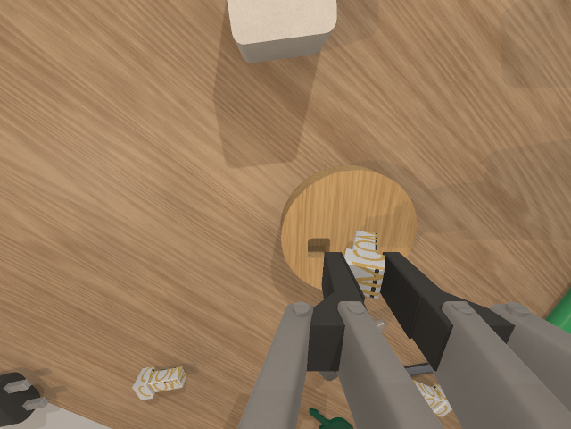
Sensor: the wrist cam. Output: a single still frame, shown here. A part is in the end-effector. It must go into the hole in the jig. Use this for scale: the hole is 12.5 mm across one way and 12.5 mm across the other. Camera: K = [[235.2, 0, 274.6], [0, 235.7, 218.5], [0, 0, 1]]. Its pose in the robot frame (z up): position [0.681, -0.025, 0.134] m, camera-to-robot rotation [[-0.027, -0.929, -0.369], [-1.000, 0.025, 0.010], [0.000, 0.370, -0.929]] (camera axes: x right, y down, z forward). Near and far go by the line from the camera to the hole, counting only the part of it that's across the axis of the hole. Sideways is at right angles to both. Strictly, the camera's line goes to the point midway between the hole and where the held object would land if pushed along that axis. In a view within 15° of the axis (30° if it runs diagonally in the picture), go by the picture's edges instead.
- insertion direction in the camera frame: [0.00, -0.37, 0.93]
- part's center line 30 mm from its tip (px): (361, 272)
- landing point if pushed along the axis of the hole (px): (361, 235)
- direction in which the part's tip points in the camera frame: [0.37, -0.37, 0.85]
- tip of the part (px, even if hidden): (365, 240)

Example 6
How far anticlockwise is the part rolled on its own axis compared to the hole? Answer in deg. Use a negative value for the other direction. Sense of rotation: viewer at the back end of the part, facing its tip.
-2
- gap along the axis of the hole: 5.6 mm

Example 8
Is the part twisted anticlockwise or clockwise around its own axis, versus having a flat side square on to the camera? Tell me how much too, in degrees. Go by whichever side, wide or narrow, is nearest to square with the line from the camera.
clockwise, 3°

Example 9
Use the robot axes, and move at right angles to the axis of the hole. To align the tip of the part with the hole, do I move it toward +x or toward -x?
-x
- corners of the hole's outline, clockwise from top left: (308, 238), (330, 237), (329, 257), (307, 257)

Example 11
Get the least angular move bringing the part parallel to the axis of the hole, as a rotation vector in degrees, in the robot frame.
[22, 1, 0]

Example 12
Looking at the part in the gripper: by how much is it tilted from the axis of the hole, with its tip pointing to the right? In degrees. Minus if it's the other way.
20

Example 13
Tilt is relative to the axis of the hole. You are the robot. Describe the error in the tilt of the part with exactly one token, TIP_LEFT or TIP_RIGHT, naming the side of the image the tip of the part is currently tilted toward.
TIP_RIGHT

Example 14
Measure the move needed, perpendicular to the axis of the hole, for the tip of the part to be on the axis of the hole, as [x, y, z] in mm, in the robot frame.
[-7.0, 23.4, 0.0]
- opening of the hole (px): (318, 248)
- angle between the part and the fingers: 22°
